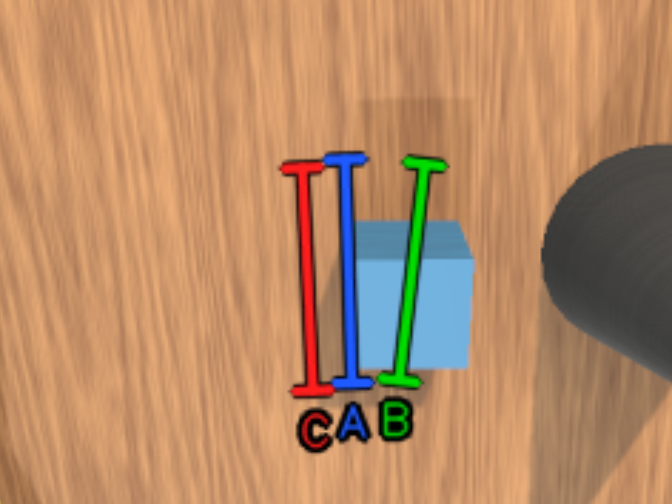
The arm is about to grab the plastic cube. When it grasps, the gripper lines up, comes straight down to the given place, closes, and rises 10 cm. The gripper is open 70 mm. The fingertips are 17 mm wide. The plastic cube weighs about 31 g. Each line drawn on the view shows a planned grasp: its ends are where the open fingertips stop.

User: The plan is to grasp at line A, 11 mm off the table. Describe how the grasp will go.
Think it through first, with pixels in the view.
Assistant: Open fingertips: (345, 159) and (352, 383)
Way in: clear.
The fingers overlap it by 21 mm from their tips.
Width at the pads: 32 mm
Once gripped, the pads press on it head-on.
Weight: about 31 g
Center of mass: (405, 292), 14 mm horizontally from the middle of where it's gripped
The pads can hold that.
Answer: It's held firmly, and lifts cleanly.
